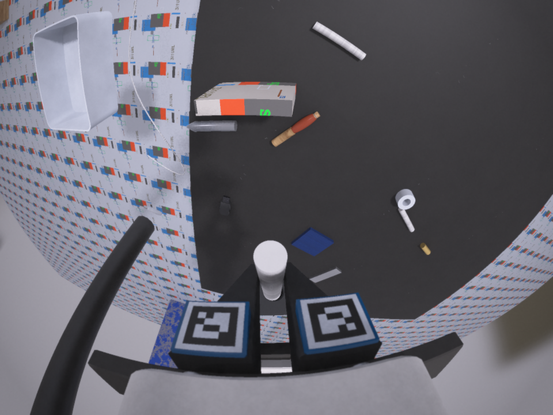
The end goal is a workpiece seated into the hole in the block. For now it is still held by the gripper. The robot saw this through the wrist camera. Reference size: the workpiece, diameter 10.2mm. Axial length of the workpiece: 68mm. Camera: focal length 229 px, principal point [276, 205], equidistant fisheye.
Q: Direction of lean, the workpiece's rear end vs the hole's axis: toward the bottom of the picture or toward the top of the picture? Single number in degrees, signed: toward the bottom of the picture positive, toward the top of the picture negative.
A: -4
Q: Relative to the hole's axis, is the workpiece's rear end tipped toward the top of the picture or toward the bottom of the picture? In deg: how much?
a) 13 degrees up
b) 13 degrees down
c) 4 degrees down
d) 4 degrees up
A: d
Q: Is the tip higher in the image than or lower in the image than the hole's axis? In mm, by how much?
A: 3 mm lower
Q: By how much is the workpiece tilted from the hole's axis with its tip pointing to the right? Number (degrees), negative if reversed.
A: -4
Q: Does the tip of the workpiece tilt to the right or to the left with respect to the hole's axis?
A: left
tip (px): [272, 291]
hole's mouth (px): [274, 292]
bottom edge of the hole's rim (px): [274, 299]
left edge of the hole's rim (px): [267, 292]
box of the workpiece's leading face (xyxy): [263, 283, 280, 300]
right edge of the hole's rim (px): [282, 292]
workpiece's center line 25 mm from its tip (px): [271, 283]
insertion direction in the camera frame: [0.06, 0.45, 0.89]
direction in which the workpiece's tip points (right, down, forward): [-0.01, 0.51, 0.86]
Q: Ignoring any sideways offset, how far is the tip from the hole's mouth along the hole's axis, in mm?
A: Can't tell exactly when looking along the axis: probably 18 to 36 mm. A look from the side would settle it.
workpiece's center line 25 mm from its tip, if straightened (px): [268, 287]
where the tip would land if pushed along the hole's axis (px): [275, 295]
